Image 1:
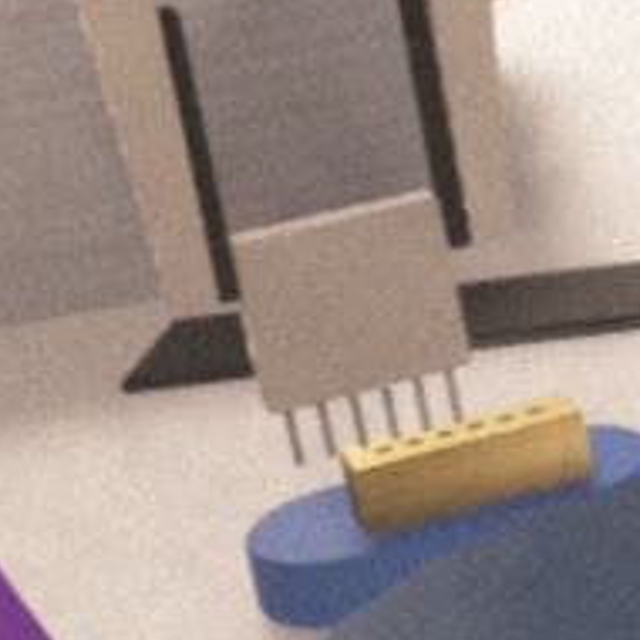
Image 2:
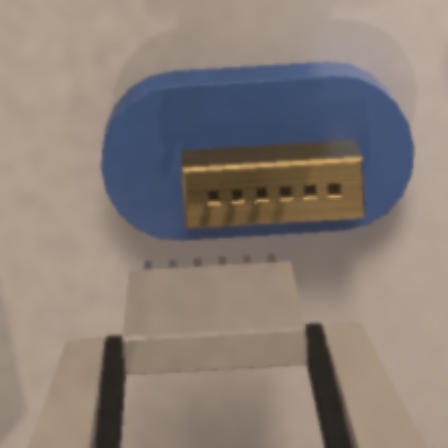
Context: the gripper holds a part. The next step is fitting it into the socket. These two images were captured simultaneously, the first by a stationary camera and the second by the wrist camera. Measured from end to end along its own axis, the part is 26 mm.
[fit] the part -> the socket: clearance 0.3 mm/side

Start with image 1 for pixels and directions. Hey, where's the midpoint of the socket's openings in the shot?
[460, 429]
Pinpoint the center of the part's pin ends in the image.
[380, 443]
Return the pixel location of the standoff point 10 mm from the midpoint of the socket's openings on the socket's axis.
[443, 346]
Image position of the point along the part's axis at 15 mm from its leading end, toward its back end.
[351, 312]
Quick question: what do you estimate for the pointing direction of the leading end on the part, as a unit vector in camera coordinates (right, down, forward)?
[0.15, 0.95, 0.27]
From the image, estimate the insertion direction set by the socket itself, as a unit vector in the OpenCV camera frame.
[0.14, 0.95, 0.29]
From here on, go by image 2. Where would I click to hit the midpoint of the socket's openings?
[274, 194]
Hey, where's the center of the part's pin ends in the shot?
[209, 261]
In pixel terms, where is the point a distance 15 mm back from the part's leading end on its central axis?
[212, 310]
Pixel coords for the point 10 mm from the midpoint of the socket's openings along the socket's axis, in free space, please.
[280, 223]
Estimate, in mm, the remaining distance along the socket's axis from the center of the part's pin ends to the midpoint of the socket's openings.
3 mm
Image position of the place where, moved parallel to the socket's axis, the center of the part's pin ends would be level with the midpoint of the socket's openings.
[208, 250]
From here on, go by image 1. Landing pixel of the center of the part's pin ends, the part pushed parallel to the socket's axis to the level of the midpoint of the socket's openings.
[386, 473]
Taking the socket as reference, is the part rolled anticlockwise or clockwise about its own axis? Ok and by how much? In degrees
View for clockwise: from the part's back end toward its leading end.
0°
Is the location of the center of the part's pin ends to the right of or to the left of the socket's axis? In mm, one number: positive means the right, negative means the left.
-9
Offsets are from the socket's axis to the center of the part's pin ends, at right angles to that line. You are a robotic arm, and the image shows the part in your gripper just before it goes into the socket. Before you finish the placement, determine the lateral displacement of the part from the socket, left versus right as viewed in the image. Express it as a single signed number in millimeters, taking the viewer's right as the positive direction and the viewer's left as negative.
-9 mm
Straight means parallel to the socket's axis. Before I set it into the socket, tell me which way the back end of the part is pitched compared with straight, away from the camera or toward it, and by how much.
Away from the camera by 2°
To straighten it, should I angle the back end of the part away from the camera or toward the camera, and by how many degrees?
Toward the camera, 2 degrees
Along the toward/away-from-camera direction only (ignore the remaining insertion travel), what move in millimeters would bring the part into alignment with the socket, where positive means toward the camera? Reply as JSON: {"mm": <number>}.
{"mm": -9}
